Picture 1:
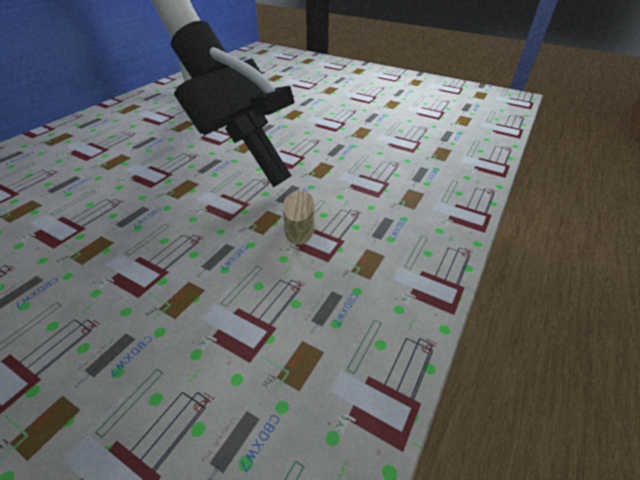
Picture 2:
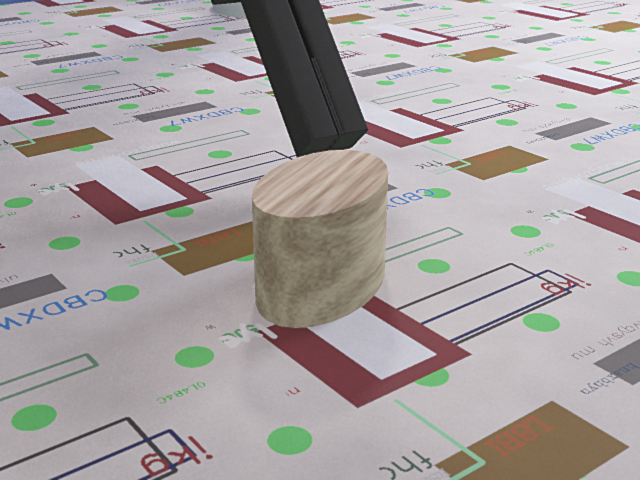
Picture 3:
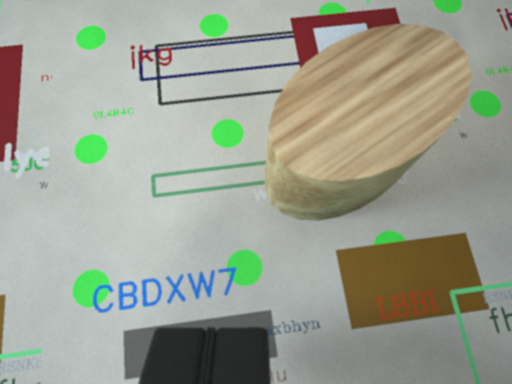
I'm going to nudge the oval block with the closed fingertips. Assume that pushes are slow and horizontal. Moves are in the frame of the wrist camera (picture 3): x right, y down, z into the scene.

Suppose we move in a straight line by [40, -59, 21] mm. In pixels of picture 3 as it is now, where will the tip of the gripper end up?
[344, 146]

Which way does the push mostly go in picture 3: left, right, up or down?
up

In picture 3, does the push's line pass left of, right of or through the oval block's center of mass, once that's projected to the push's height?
Through it

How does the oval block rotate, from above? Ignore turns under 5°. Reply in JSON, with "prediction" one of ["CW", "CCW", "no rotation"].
{"prediction": "no rotation"}

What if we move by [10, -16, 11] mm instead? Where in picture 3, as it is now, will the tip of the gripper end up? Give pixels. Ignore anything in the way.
[251, 288]

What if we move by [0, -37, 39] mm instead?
[224, 211]

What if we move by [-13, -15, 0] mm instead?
[165, 299]
